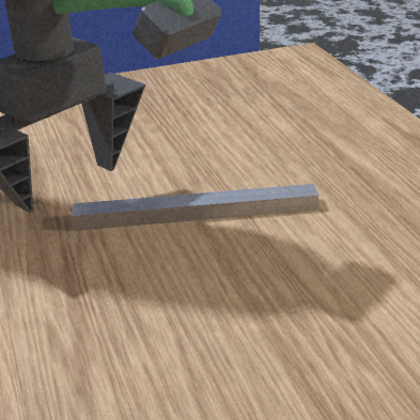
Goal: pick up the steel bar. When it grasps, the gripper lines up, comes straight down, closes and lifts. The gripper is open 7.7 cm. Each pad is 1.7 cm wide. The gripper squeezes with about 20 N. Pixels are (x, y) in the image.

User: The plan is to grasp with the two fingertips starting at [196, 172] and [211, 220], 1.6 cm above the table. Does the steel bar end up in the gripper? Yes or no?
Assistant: No
